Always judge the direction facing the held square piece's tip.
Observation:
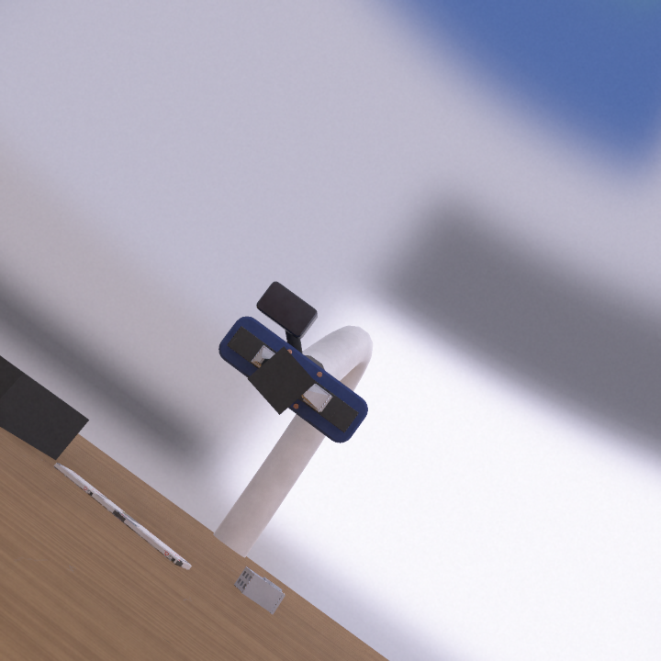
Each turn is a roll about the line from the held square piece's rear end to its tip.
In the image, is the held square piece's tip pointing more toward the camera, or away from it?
toward
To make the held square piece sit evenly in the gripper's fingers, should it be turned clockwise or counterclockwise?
counterclockwise
